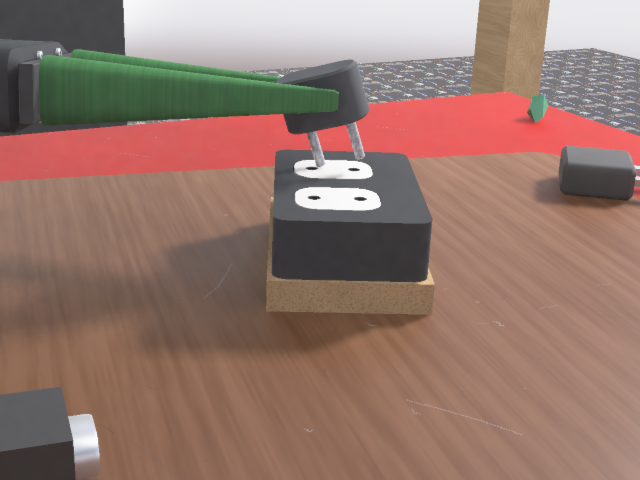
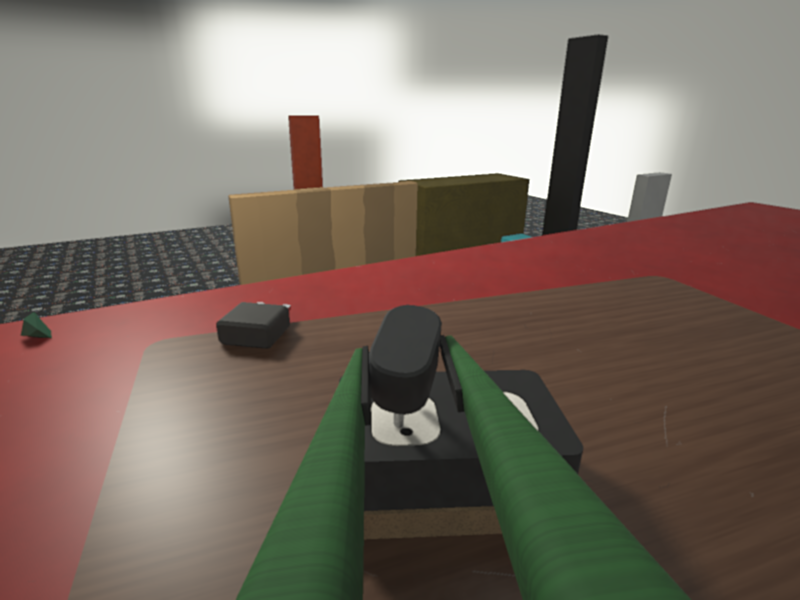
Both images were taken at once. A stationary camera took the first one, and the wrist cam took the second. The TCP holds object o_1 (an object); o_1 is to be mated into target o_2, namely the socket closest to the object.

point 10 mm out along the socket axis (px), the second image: [405, 397]
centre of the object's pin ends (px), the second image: [404, 405]
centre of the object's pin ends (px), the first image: [340, 161]
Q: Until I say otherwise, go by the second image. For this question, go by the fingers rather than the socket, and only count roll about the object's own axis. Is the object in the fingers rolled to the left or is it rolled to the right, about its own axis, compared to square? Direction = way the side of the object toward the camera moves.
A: left
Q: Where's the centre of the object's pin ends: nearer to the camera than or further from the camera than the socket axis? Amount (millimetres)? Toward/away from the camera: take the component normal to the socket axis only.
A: 3.4 mm further
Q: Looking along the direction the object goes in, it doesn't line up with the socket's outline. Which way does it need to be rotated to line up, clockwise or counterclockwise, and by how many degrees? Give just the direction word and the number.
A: counterclockwise 18.6
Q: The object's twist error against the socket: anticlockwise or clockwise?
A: The twist error is clockwise.
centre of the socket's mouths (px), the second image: [404, 417]
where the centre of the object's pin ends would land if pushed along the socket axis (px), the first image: [340, 169]
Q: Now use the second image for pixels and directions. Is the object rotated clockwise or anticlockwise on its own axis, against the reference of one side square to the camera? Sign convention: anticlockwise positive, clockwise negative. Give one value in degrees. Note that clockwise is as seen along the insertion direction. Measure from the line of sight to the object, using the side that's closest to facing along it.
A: -13.5
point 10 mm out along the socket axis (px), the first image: [333, 147]
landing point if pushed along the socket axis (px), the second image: [404, 412]
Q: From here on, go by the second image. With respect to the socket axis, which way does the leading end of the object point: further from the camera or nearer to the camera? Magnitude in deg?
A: 18.3° further
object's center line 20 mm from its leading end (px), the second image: [405, 375]
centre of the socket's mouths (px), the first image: [332, 169]
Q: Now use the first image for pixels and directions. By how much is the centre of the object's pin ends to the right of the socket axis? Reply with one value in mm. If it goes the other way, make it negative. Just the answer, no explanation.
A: +3.4
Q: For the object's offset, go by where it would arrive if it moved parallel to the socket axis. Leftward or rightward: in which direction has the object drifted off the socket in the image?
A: Rightward
